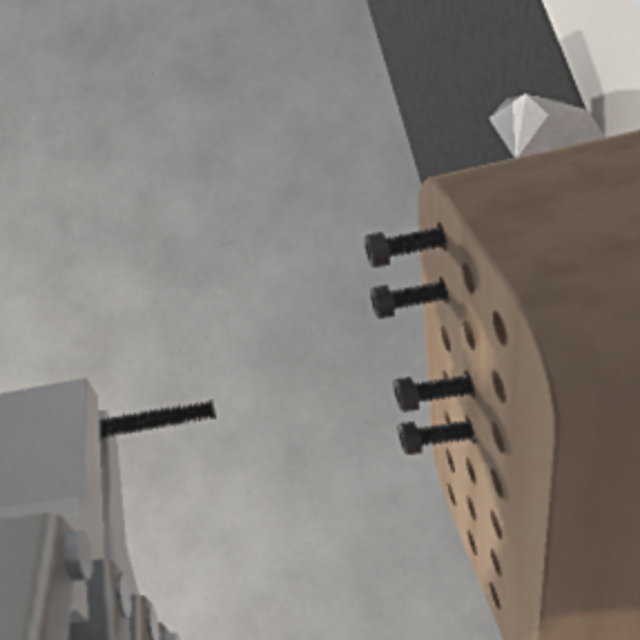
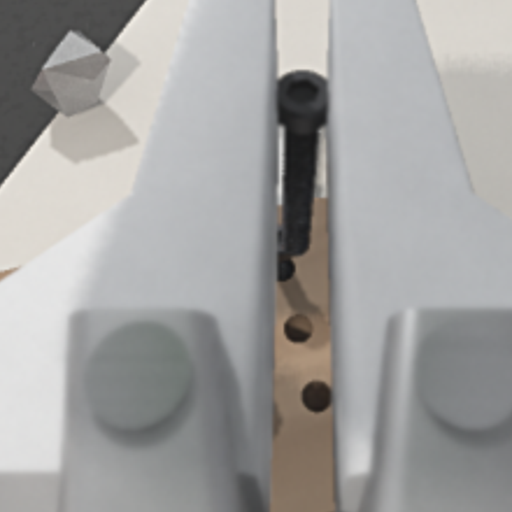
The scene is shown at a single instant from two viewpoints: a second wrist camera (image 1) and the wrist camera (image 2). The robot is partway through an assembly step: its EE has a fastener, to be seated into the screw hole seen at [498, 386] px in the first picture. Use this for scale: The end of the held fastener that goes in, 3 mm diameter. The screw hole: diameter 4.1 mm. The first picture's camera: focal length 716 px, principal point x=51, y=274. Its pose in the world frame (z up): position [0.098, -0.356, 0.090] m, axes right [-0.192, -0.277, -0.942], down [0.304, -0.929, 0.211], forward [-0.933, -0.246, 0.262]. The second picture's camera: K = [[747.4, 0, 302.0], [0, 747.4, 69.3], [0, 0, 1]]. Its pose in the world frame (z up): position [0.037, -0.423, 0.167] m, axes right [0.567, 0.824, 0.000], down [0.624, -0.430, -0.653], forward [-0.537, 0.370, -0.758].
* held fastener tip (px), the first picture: x=214, y=408
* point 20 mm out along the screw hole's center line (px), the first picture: x=323, y=413
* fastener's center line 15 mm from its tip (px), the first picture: x=108, y=427
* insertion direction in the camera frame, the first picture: [0.94, -0.21, -0.26]
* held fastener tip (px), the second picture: x=295, y=244
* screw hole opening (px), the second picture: x=316, y=396
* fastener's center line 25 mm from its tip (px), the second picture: x=302, y=95
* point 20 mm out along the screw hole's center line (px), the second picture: x=319, y=338
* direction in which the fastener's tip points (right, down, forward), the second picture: [-0.03, 0.63, 0.78]
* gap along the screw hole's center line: 33.5 mm
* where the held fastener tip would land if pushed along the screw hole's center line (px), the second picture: x=297, y=362
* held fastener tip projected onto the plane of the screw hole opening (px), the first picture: x=482, y=365
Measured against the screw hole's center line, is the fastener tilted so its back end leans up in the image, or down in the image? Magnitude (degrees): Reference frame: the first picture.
down, 1 degree
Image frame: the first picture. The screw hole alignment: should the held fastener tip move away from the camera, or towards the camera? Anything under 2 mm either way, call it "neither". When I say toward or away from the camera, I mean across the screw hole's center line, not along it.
towards
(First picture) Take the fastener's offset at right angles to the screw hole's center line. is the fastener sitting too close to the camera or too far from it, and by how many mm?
too far from the camera, 4.3 mm
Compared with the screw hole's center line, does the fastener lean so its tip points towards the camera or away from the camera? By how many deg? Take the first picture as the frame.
away, 2 degrees
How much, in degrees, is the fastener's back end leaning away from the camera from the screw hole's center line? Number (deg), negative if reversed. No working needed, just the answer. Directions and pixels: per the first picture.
-2
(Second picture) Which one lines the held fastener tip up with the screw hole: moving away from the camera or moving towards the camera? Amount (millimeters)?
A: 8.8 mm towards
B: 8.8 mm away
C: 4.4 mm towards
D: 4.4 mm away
C
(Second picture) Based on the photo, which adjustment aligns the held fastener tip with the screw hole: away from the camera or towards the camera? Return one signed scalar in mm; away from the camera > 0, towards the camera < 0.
-4.4
